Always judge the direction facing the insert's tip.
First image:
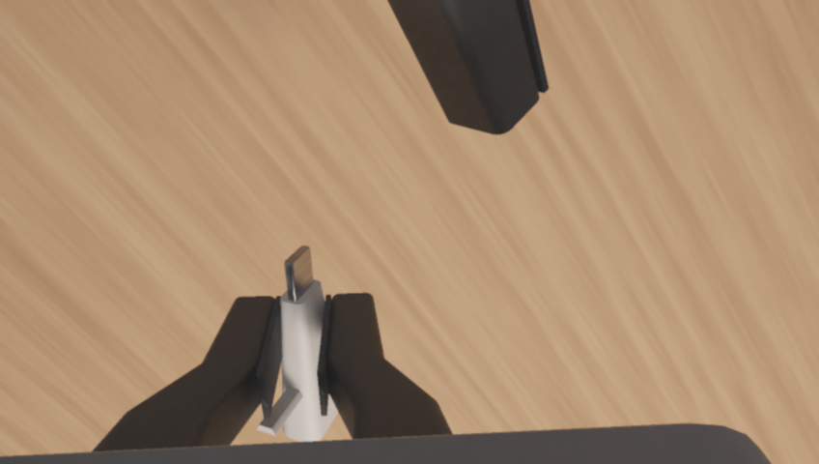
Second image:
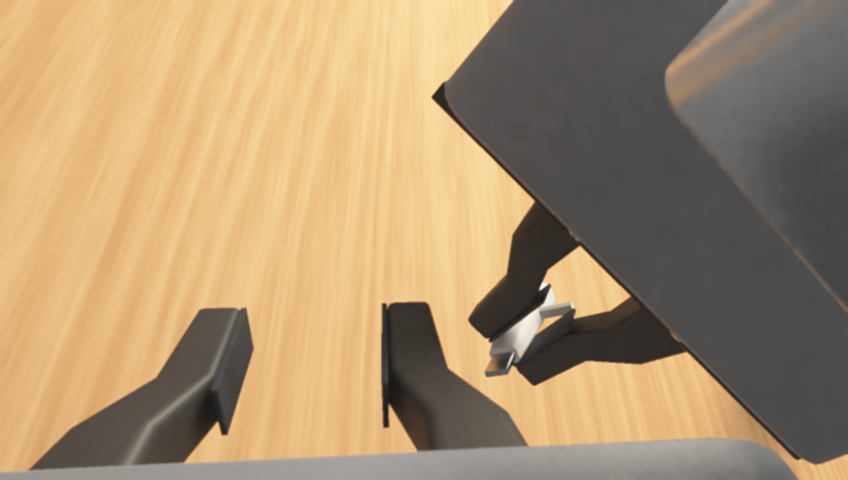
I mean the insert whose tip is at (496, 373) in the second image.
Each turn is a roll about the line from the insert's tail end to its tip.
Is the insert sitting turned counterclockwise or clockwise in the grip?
clockwise
